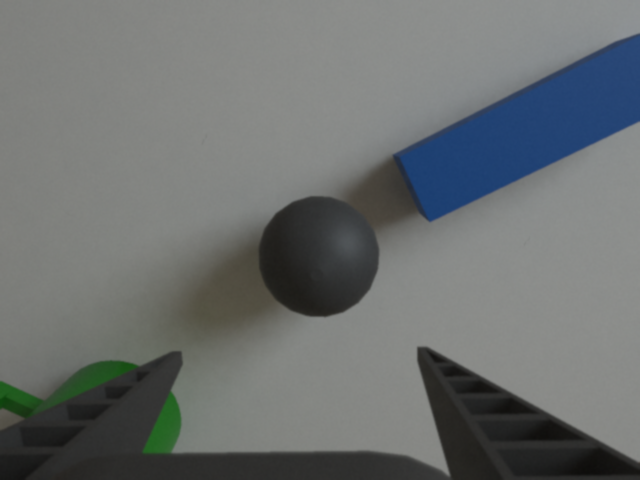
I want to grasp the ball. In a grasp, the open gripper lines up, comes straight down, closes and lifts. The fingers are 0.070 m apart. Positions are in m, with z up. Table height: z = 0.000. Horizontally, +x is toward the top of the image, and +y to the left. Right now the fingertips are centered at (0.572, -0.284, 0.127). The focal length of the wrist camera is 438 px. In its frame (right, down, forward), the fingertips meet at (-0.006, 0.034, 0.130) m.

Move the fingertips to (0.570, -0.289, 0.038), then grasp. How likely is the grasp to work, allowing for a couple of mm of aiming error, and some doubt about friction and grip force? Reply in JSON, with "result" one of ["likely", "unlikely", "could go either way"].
{"result": "likely"}
